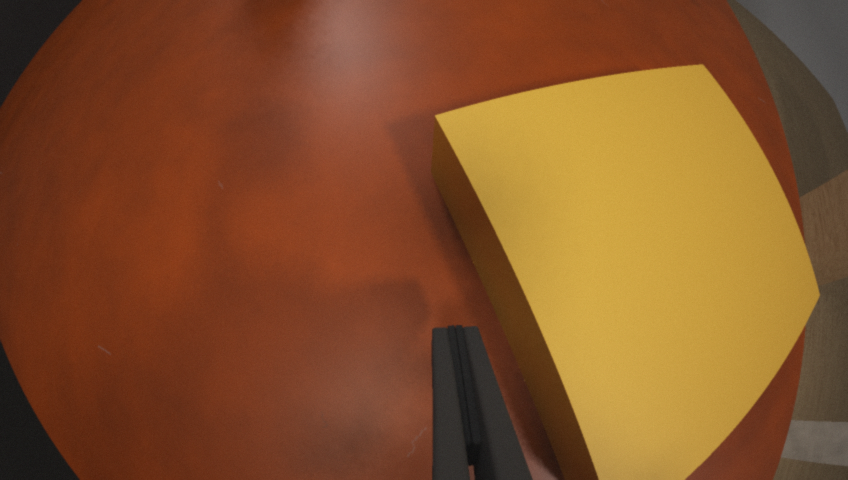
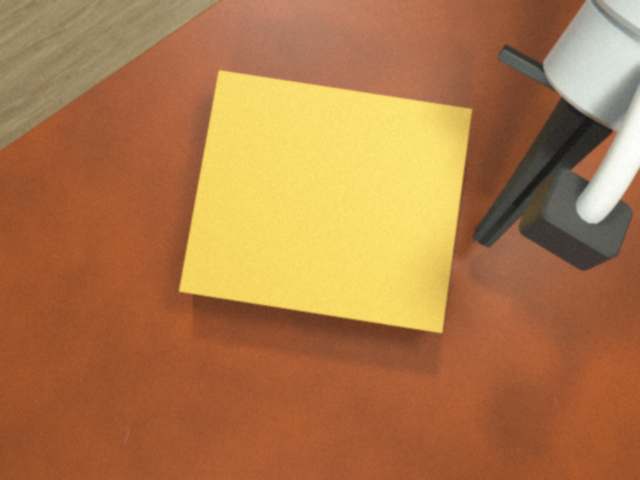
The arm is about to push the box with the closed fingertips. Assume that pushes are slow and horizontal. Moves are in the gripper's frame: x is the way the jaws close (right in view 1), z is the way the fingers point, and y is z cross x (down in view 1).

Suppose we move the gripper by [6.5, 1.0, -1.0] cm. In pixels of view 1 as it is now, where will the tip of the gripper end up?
[642, 362]

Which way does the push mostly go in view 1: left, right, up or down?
right

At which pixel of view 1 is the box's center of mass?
[683, 241]

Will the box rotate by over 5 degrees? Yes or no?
Yes

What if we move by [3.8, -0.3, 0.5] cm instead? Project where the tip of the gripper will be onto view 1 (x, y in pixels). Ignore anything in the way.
[572, 313]

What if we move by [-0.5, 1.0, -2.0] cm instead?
[440, 415]

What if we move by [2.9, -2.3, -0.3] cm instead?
[568, 273]
